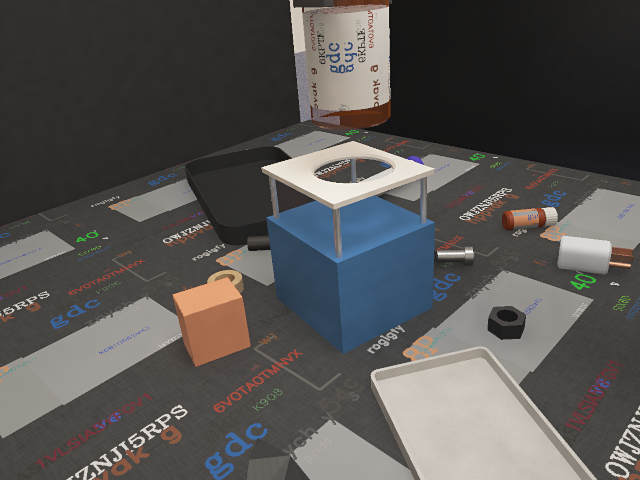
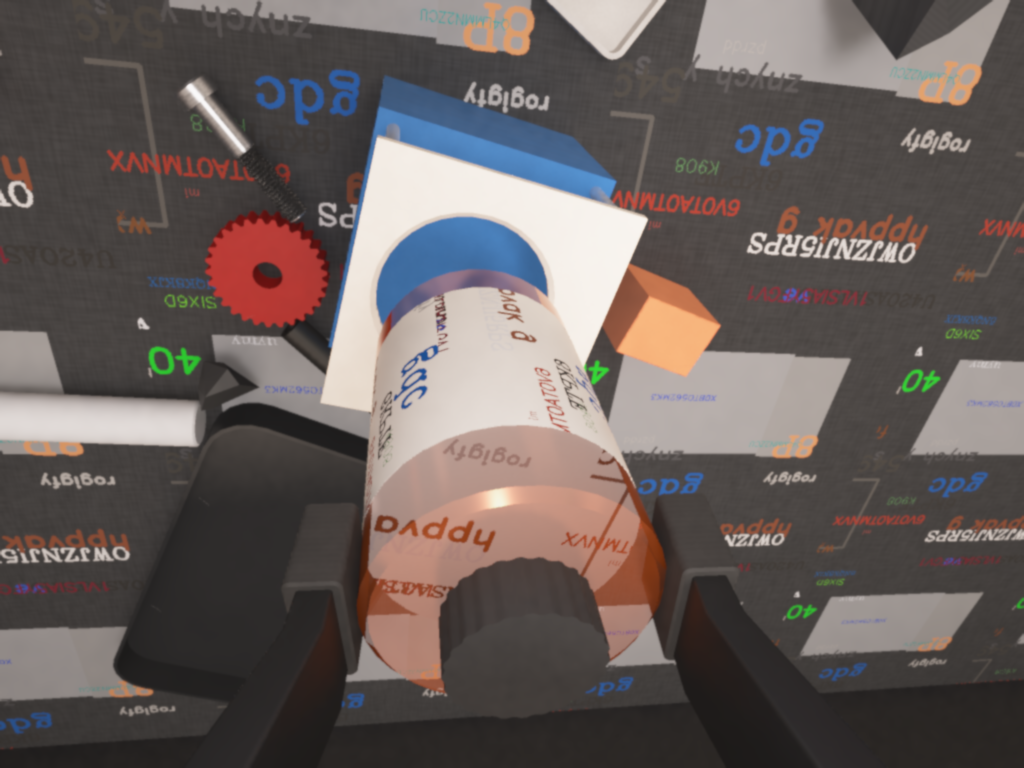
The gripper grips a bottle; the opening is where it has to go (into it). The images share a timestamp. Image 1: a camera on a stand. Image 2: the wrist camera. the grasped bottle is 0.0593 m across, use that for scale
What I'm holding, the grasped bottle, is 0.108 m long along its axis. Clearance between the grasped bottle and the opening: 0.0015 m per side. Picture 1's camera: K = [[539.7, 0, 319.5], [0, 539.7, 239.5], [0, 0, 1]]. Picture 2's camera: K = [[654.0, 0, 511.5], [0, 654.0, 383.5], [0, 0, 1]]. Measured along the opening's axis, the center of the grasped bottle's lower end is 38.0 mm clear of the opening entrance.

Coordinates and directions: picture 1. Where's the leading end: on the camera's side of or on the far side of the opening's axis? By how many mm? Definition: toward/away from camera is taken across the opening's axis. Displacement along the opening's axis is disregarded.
0 mm
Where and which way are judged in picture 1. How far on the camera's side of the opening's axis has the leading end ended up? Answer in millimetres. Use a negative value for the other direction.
0
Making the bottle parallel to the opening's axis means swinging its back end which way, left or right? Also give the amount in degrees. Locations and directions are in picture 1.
0.2 degrees right
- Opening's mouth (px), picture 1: (353, 167)
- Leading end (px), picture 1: (350, 119)
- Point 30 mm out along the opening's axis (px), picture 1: (351, 129)
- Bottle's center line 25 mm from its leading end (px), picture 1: (349, 85)
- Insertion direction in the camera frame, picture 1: [0.07, 0.88, 0.46]
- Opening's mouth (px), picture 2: (464, 303)
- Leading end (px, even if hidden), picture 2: (473, 356)
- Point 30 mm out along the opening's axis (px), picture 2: (471, 343)
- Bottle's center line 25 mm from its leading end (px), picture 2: (481, 401)
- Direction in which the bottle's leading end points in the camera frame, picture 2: [-0.13, -0.54, 0.83]
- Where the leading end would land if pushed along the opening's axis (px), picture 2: (464, 303)
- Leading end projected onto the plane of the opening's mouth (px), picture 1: (353, 167)
